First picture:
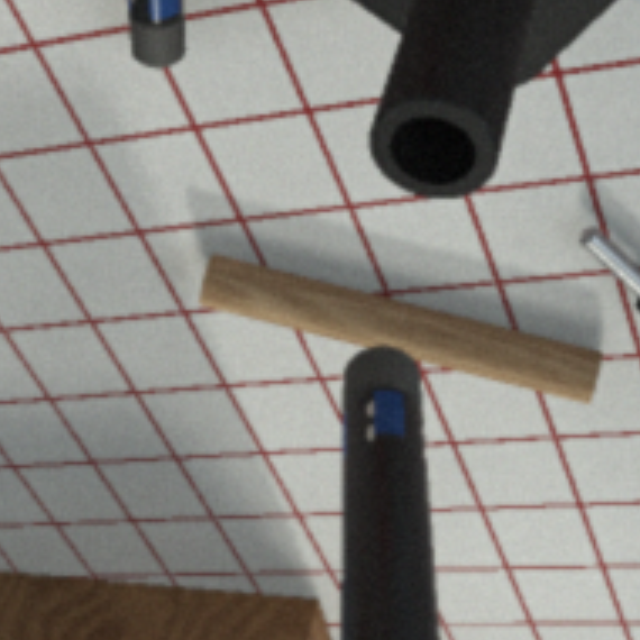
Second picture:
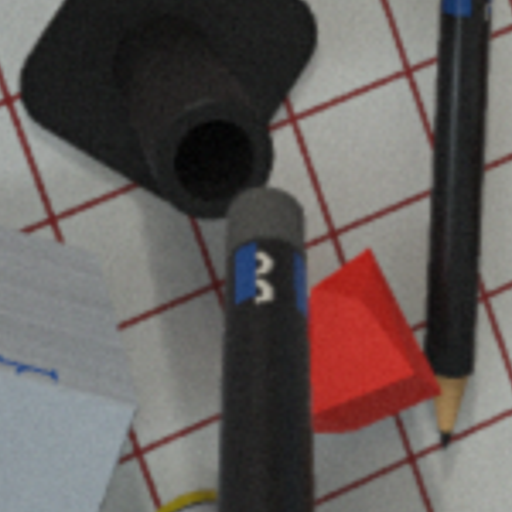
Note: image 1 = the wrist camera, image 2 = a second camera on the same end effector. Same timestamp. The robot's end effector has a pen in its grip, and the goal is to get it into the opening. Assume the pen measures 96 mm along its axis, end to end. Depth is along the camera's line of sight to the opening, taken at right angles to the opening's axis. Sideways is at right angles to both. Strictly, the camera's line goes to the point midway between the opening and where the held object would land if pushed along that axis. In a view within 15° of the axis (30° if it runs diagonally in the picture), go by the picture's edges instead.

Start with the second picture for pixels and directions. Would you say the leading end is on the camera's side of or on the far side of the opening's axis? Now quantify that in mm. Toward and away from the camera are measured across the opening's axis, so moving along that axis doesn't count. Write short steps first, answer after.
The second picture: leading end at (265,213), opening at (214,160)
The first picture: leading end at (381,374), opening at (432,151)
Let g be the gap along the axis, d the offset away from the second picture's camera, and s the offset to the right in the second picture
s ≈ 2.3 mm
In the second picture it looks 8.1 mm out along the axis: 0.37 g + 0.93 d - 0.01 s = 8.1
In the first picture it looks 26.4 mm out along the axis: 0.65 g - 0.59 d + 0.47 s = 26.4
Solving: g = 34.4 mm, d = -5.0 mm
Answer: camera's side, 5.0 mm
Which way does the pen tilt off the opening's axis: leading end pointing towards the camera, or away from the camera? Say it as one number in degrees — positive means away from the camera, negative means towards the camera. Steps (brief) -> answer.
Leading end at (265,213)
30 mm back along its center line: (266,412)
If it were straight, that would be at (332,329)
The difference has a component of 44.5 px away from the camera
At about 9.66 px/mm, that's 44.5 / 9.66 = 4.6 mm
Its rear end leans asin(4.6 / 30) = 9° that way, so its leading end points towards the camera
Answer: -9
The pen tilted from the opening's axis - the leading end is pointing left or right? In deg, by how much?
right, 19°
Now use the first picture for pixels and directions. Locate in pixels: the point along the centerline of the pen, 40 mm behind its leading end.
(389,600)
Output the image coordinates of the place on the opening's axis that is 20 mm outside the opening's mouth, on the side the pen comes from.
(403,257)
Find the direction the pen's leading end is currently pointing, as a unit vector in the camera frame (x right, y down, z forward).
[0.01, -0.51, 0.86]
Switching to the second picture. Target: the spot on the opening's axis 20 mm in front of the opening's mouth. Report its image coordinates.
(244,214)
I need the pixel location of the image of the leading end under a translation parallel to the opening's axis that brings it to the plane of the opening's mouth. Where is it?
(212,121)
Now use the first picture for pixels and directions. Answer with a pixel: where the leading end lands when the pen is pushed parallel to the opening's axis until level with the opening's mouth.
(433,183)
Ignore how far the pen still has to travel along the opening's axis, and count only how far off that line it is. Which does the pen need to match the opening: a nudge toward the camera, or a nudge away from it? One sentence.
It needs a nudge toward the camera.
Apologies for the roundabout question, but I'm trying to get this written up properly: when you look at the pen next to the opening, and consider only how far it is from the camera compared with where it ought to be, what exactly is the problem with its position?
It's too far from the camera
